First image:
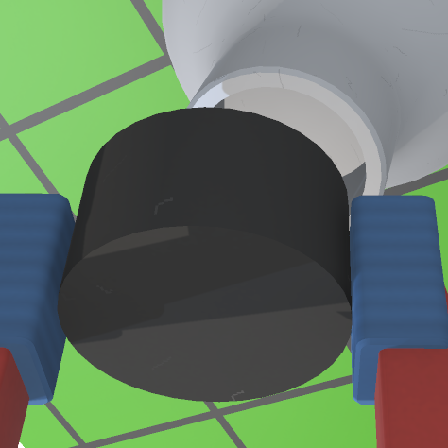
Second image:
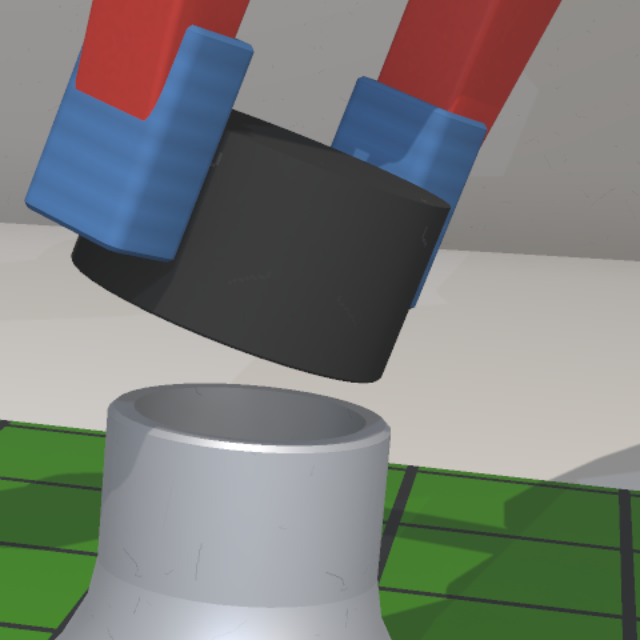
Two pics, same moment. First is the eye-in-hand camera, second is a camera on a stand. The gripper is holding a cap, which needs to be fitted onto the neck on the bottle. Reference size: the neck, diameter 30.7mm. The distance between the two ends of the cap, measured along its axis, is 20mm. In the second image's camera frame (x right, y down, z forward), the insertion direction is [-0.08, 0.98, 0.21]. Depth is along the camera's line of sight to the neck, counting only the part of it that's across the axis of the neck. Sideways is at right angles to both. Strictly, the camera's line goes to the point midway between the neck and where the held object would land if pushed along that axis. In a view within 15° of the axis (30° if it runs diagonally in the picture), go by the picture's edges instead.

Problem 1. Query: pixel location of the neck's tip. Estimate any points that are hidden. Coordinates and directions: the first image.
x=278, y=167

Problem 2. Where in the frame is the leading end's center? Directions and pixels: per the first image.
x=217, y=205

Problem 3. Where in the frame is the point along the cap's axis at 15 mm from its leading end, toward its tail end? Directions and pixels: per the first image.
x=209, y=294

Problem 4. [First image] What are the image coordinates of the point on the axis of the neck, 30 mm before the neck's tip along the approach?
x=220, y=298

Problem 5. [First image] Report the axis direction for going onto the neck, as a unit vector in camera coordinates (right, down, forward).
[0.19, -0.56, 0.81]

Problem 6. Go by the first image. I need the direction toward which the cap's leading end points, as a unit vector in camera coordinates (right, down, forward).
[0.00, -0.73, 0.68]

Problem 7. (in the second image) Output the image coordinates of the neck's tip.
x=250, y=412

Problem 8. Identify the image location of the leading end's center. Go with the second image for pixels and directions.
x=225, y=317

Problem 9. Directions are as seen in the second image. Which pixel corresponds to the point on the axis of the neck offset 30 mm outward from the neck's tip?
x=272, y=135

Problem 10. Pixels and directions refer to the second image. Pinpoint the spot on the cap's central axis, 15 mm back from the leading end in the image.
x=278, y=184

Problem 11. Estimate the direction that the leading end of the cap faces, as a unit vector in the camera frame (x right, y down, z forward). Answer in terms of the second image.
[-0.36, 0.91, 0.18]

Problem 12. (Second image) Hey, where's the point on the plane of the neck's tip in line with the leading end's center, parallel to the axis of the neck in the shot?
x=217, y=419

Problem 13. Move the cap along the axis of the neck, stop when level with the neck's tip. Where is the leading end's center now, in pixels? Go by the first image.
x=239, y=163

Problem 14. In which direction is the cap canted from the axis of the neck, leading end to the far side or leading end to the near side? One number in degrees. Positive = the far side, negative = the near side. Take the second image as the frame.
-1

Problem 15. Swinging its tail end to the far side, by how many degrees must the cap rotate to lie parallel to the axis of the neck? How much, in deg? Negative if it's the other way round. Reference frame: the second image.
-1

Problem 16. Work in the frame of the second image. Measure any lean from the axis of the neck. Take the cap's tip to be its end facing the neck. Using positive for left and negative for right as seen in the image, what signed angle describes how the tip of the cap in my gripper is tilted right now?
17°

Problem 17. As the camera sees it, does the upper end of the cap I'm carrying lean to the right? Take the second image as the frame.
Yes

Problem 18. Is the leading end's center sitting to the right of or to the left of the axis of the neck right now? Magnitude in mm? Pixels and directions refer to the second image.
left, 3.4 mm

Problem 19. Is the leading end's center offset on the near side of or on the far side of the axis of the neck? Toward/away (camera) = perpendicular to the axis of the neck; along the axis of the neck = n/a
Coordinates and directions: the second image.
near side

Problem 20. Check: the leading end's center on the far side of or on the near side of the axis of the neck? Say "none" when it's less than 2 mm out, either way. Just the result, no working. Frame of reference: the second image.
near side
